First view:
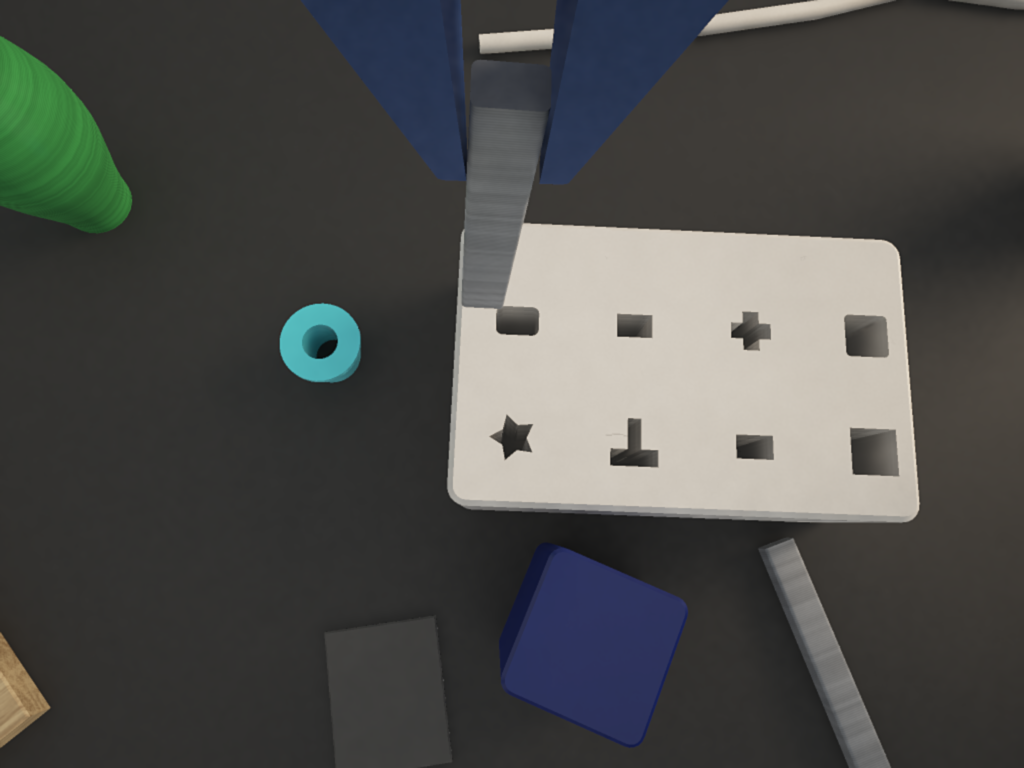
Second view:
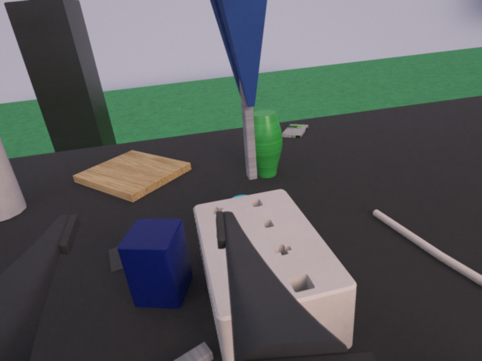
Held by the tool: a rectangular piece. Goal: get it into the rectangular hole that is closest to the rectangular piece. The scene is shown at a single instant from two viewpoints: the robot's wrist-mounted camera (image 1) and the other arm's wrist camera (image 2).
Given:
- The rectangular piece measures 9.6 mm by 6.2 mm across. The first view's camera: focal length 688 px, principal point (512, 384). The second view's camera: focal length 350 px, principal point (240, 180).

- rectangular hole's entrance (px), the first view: (517, 320)
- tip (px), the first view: (482, 295)
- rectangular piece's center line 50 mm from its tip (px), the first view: (496, 192)
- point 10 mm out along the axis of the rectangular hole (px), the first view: (519, 308)
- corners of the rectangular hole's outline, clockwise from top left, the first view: (496, 305), (539, 307), (538, 336), (495, 334)
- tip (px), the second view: (251, 176)
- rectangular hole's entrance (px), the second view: (256, 202)
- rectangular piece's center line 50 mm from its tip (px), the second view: (247, 111)
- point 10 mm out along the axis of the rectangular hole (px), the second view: (255, 191)
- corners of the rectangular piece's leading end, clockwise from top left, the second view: (246, 174), (254, 172), (257, 178), (249, 179)
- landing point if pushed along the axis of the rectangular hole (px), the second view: (253, 197)
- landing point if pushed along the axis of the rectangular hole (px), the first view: (483, 318)

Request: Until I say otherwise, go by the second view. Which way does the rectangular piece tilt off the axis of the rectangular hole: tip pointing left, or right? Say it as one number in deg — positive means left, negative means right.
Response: 1

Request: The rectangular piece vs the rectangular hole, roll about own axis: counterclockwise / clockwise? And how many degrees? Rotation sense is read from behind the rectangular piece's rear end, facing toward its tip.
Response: counterclockwise, 1°

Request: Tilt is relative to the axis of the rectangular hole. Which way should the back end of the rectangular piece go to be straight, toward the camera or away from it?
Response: Away from the camera, by 3°.

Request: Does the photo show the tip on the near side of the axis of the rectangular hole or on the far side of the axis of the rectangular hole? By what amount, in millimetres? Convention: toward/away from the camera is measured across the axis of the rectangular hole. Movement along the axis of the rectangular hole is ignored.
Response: far side, 8.4 mm

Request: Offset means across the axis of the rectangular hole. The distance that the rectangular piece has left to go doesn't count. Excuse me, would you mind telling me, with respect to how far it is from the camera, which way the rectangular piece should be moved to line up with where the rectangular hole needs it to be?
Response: Nearer the camera
